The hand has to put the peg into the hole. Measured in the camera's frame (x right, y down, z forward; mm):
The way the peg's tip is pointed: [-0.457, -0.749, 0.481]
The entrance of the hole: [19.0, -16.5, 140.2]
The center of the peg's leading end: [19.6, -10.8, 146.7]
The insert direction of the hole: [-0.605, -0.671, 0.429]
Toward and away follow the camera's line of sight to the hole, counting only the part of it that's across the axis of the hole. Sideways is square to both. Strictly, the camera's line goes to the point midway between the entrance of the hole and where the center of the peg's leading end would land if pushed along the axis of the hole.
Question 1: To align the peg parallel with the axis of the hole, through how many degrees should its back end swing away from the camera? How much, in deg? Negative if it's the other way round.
5.4
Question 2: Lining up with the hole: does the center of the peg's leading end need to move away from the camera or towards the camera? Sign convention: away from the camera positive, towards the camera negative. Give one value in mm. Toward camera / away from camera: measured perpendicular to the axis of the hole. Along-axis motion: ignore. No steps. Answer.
-7.2
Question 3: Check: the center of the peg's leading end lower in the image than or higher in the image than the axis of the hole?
Lower
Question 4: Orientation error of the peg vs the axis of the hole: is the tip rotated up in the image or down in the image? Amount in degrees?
Up, 8.5 degrees
